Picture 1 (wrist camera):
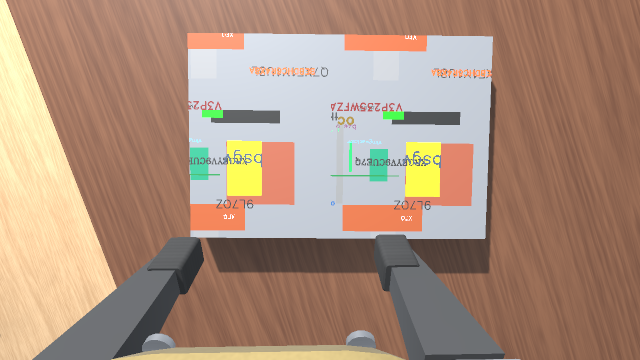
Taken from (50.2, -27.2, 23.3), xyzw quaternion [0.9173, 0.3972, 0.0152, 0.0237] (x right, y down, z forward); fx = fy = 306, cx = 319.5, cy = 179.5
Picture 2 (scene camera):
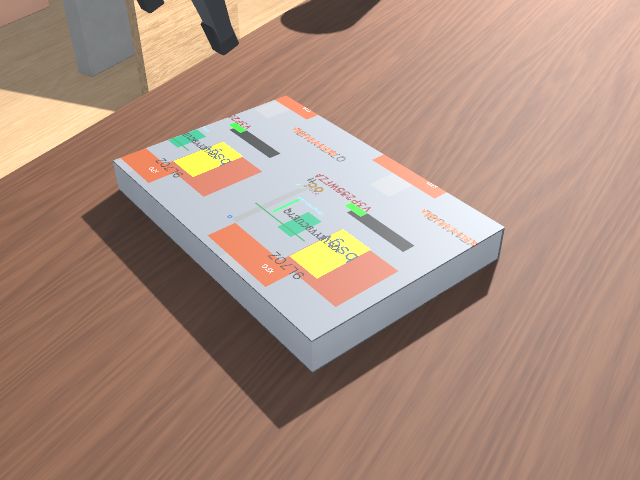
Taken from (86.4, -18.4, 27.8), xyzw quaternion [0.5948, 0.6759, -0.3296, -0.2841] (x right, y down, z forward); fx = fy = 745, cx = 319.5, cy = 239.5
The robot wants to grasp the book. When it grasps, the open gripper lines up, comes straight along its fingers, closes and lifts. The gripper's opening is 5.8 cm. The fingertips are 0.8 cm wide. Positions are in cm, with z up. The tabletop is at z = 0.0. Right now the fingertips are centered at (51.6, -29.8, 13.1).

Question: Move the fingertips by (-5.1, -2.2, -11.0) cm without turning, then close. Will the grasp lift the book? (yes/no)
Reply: no
